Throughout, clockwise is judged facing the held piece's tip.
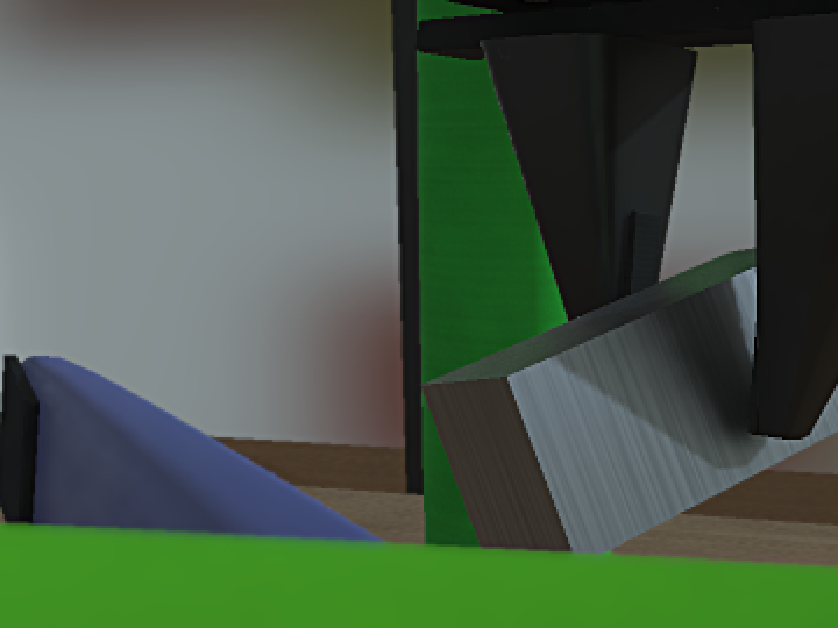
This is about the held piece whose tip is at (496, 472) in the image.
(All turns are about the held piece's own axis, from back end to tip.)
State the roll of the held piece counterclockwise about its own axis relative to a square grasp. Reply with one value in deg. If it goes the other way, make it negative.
13
